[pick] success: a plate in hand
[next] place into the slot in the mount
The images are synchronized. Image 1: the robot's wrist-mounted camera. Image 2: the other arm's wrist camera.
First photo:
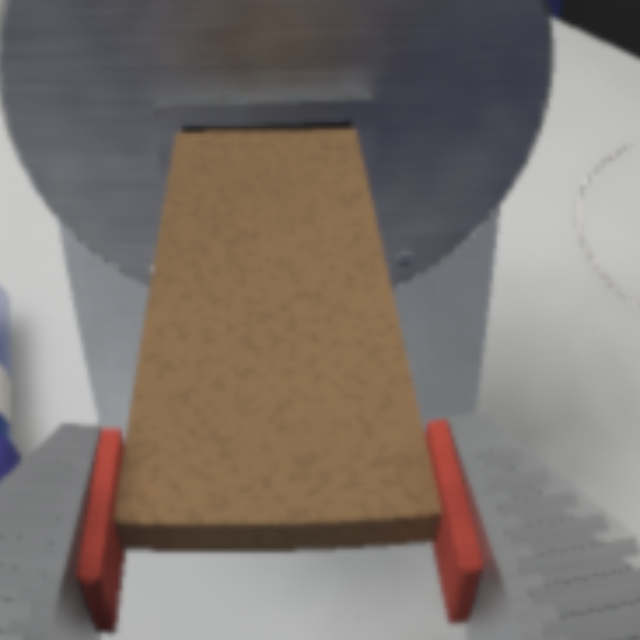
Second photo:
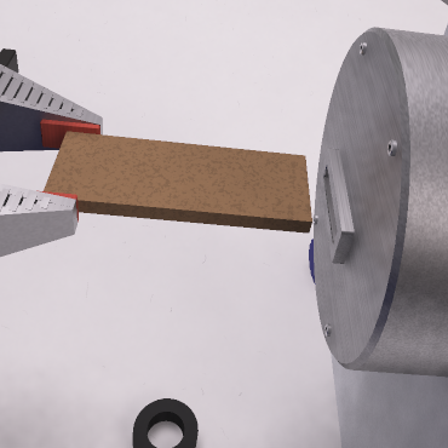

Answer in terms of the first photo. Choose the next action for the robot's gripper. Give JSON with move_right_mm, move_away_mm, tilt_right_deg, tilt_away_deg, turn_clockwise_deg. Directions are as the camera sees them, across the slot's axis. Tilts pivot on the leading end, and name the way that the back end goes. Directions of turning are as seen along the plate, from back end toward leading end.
{"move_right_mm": -0.1, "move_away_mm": 3.8, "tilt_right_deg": 0, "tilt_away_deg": 0, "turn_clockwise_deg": -1}
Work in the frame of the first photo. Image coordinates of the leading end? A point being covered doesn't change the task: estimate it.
[266, 144]
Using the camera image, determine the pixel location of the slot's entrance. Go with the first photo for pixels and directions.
[265, 139]
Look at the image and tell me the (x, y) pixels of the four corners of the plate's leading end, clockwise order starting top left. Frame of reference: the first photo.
[176, 131], [355, 128], [354, 154], [178, 158]
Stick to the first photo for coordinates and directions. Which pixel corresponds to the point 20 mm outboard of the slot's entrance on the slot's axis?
[267, 192]
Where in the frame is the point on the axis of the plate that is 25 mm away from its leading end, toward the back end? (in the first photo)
[268, 217]
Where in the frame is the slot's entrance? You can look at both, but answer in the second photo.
[329, 202]
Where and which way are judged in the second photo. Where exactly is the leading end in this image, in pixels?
[307, 192]
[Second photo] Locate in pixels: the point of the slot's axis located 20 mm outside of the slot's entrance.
[275, 196]
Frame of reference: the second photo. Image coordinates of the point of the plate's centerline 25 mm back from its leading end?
[237, 185]
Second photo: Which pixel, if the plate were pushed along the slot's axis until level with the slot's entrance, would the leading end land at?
[332, 194]
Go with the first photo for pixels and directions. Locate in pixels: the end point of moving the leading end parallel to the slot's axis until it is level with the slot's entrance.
[265, 122]
